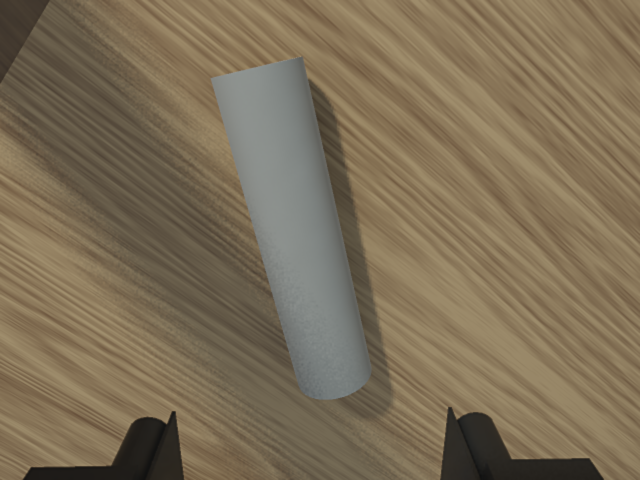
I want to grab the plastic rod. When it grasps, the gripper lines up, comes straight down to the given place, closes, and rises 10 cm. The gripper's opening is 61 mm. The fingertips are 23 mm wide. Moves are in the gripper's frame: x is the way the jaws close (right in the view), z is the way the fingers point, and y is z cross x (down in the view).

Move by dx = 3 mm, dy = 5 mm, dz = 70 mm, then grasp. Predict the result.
It slips out of the fingers as they lift.

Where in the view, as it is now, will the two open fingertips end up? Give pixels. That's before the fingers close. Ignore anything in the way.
(235, 320) and (401, 318)
